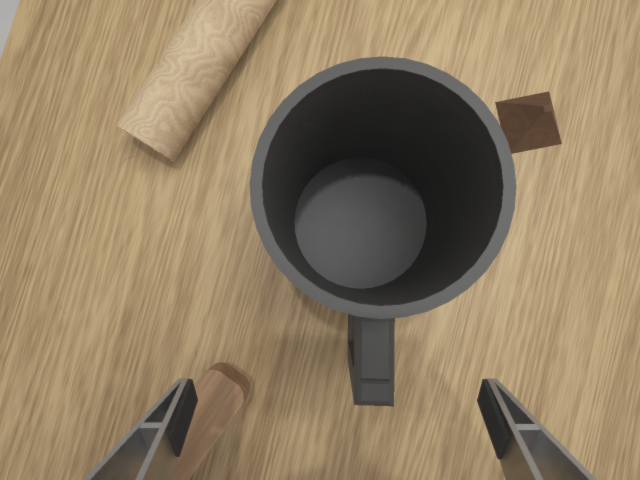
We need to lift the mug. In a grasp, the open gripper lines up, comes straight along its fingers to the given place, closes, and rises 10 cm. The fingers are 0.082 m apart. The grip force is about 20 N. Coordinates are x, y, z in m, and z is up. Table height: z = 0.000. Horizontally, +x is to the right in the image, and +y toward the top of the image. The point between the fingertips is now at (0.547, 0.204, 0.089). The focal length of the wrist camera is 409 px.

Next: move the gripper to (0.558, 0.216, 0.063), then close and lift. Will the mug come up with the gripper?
Yes.

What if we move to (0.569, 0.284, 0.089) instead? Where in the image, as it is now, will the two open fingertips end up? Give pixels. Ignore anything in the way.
(273, 121) and (547, 115)

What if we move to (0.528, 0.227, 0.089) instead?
(132, 310) and (409, 308)

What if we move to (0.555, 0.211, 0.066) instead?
(241, 348) and (478, 347)

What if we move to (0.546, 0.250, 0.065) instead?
(218, 237) and (448, 235)

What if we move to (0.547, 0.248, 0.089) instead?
(198, 237) and (475, 234)

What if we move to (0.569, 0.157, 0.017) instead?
(295, 446) and (475, 447)

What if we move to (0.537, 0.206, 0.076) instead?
(178, 369) and (431, 369)

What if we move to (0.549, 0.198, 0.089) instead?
(203, 407) and (487, 408)
